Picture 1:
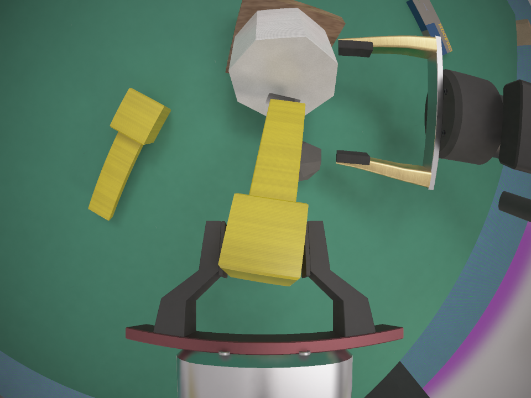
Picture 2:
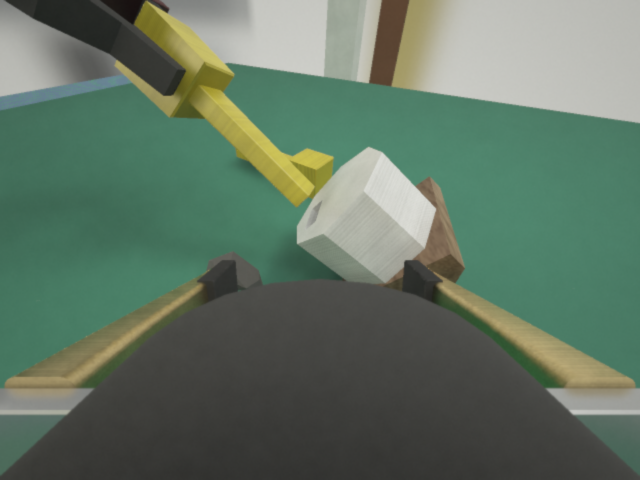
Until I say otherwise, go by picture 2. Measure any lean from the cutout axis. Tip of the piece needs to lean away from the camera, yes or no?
Yes

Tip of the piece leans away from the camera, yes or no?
No

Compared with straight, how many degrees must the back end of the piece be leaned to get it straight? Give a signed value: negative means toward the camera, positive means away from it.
-8.0°

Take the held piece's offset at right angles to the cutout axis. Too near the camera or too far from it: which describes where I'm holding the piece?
Too near the camera.

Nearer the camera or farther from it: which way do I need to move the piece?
Farther from it.

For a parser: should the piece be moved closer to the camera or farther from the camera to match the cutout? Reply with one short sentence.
It should be moved farther from the camera.

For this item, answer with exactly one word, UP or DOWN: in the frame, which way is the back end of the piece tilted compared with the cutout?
UP

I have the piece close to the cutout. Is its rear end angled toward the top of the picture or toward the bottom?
Top

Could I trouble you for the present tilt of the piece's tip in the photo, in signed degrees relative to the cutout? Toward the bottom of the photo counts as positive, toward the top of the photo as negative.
+5.3°

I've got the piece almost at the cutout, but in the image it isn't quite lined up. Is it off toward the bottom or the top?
top

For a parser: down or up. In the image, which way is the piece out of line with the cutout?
up
